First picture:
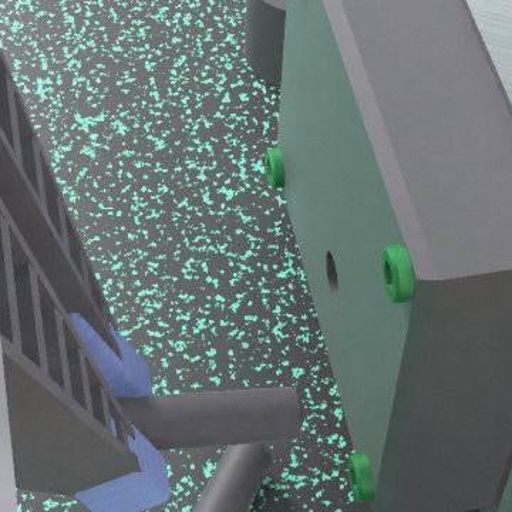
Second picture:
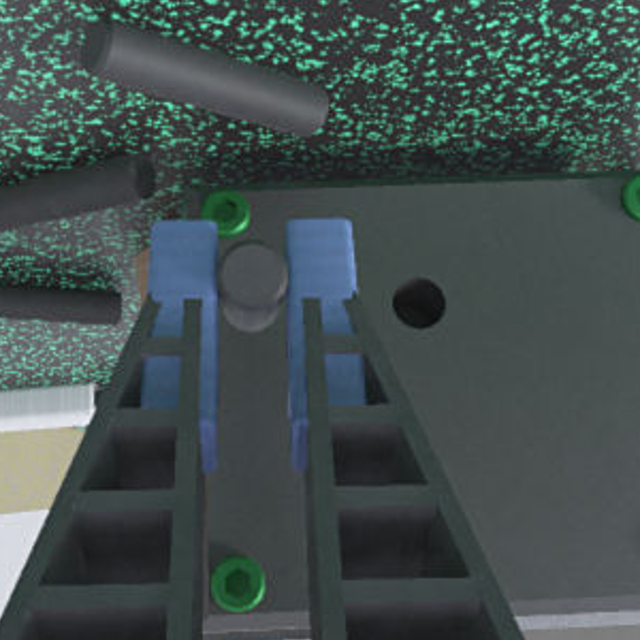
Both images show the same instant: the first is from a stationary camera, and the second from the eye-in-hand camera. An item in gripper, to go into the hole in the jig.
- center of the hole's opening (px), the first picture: (332, 275)
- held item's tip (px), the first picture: (295, 413)
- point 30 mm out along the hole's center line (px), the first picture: (130, 306)
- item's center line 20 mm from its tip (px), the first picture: (150, 423)
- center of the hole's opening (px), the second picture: (419, 303)
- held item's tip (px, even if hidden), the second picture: (251, 303)
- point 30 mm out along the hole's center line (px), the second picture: (455, 226)
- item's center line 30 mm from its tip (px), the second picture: (252, 277)
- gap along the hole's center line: 11 mm
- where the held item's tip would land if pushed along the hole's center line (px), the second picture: (251, 326)
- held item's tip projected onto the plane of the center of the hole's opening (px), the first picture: (372, 399)
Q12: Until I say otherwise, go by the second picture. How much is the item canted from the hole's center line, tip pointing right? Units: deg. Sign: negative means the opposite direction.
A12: -3
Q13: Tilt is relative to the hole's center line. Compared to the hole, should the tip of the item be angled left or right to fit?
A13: Right.
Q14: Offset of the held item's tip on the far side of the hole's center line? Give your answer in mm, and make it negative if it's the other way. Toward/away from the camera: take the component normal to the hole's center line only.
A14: -9
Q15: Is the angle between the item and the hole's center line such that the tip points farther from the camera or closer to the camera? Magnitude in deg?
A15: farther, 11°
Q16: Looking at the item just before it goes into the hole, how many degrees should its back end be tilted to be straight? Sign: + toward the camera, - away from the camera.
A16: -11°
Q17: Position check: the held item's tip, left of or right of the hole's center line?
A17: left
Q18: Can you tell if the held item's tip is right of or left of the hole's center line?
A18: left
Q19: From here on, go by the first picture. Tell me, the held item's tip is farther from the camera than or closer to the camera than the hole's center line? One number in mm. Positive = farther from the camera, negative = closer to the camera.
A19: -14
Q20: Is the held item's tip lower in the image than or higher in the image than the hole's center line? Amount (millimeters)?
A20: lower, 18 mm
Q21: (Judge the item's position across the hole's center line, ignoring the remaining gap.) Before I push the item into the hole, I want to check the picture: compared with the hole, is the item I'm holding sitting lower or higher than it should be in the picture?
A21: lower
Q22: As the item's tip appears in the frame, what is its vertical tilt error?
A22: Tip tilted down
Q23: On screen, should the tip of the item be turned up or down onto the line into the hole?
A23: up
